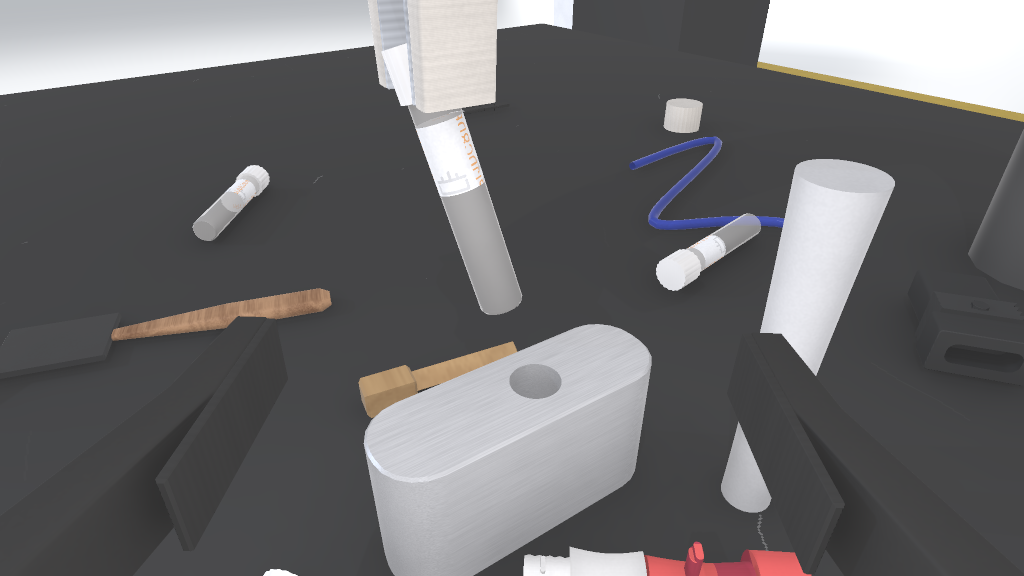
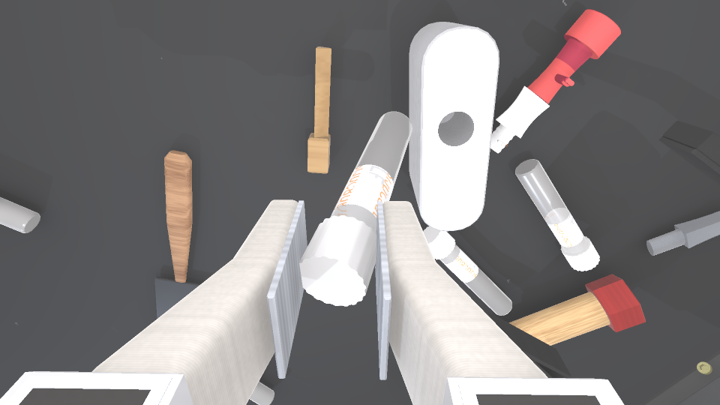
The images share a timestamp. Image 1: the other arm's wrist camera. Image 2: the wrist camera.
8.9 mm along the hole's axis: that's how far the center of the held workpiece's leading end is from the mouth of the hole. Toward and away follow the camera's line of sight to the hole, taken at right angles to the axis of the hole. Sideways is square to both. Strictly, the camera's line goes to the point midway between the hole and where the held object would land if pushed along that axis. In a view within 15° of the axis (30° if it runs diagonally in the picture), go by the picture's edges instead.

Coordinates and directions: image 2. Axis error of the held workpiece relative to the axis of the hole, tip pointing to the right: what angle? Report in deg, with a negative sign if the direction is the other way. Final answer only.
18

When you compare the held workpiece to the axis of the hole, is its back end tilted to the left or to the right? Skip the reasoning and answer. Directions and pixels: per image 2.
left

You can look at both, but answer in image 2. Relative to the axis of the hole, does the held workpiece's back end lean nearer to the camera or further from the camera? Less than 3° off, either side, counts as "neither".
neither

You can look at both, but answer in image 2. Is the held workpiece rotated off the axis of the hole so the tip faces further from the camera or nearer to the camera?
nearer

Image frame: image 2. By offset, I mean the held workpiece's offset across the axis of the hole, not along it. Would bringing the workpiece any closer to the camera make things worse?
Yes

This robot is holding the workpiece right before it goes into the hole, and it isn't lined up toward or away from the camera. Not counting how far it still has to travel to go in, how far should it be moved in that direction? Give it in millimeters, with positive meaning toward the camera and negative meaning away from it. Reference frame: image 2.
-15 mm
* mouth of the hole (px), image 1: (535, 380)
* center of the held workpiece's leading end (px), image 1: (502, 304)
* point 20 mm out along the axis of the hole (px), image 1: (536, 318)
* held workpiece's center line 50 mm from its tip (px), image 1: (444, 135)
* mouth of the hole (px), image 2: (456, 129)
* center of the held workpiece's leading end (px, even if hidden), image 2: (395, 126)
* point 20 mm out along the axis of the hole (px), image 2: (469, 146)
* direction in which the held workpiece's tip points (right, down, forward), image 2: [0.26, -0.60, 0.75]
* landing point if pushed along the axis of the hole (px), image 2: (393, 119)
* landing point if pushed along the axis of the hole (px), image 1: (502, 329)
